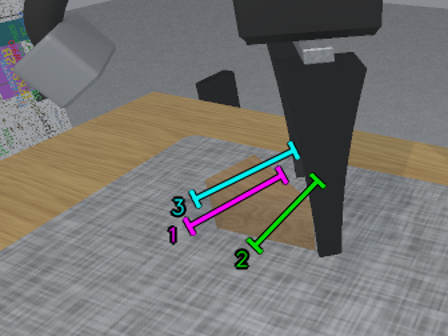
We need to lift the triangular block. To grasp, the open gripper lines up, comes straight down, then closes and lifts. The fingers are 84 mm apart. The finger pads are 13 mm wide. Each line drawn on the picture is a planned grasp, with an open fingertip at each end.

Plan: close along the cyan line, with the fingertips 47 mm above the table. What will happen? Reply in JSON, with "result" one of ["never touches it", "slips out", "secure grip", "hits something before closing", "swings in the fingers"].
{"result": "never touches it"}
